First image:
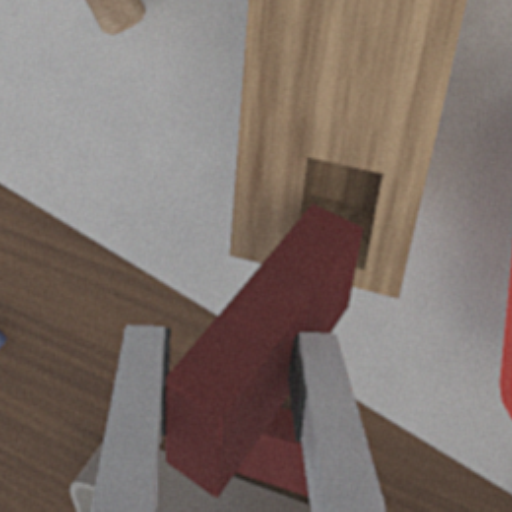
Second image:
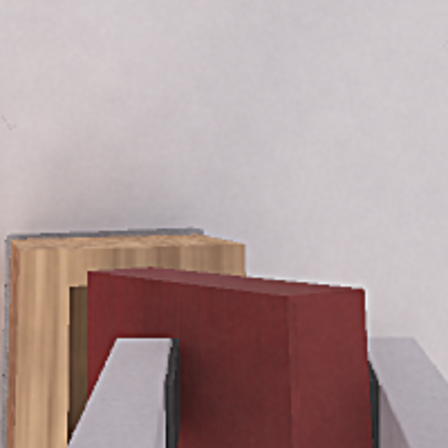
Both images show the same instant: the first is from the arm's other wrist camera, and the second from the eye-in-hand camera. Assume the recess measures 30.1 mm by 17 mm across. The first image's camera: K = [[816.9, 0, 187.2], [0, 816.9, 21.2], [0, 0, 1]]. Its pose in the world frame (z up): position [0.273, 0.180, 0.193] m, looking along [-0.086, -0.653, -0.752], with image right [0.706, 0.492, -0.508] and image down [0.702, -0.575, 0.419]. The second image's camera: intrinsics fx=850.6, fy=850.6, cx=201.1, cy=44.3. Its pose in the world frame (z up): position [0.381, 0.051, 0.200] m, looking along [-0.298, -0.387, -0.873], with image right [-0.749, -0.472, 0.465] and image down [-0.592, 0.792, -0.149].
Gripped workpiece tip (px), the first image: (332, 253)
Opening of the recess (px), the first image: (337, 215)
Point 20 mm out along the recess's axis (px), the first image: (322, 277)
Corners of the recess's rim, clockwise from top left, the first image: (307, 157), (383, 173), (364, 270), (295, 253)
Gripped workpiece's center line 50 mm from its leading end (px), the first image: (209, 416)
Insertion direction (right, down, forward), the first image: [0.30, -0.47, 0.83]
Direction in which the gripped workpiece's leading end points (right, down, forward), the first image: [0.59, -0.41, 0.70]
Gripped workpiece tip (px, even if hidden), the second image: (118, 344)
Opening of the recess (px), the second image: (115, 371)
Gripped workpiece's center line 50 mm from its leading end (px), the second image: (303, 395)
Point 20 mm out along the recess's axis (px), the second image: (135, 397)
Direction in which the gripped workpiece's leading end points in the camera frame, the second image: [-0.54, 0.16, 0.82]
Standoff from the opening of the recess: 6.7 mm
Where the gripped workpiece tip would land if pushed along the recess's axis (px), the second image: (112, 338)
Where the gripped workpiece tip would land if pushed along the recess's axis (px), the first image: (337, 234)
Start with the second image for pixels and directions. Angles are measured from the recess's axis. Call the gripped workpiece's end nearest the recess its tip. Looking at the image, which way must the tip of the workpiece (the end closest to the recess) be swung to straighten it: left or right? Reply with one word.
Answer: right
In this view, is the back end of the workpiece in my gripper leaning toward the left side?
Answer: No
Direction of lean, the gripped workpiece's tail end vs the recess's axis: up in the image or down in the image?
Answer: Up
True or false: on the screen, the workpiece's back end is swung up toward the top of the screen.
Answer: True
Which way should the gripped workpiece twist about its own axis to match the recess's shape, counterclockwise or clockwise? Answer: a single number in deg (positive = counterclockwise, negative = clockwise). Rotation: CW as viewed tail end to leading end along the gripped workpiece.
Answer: 0.0
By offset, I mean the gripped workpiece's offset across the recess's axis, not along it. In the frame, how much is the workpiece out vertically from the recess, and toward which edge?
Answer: 5.7 mm, toward the top edge
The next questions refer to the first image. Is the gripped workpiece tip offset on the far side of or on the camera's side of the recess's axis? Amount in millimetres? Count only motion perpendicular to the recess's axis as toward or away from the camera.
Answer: Far side, 5.7 mm
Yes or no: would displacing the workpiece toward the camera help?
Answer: Yes
